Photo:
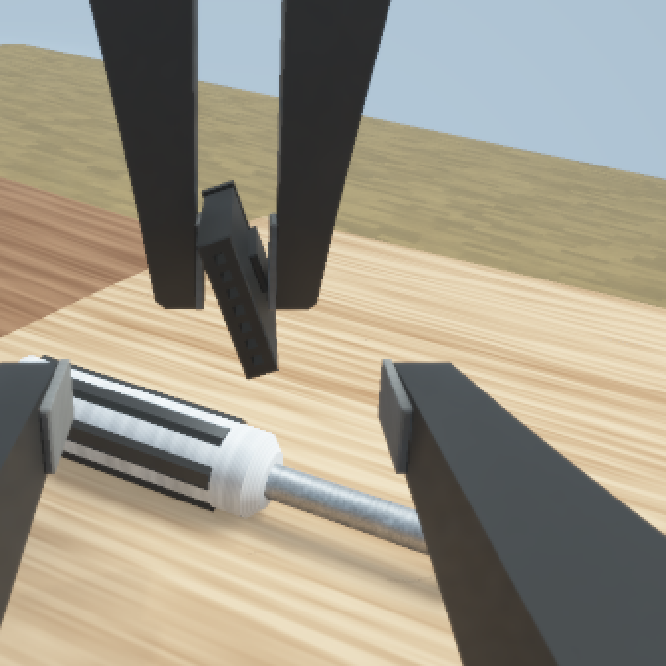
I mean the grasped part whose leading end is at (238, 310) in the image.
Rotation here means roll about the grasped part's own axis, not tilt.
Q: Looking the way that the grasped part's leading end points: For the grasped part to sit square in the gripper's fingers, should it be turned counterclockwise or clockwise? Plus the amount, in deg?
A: Counterclockwise, 20 degrees

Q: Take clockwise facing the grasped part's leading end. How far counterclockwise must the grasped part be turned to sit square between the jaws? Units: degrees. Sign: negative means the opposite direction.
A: -20

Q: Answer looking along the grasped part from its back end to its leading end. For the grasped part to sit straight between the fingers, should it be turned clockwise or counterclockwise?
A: Counterclockwise

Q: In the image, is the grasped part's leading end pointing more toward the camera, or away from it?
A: Toward
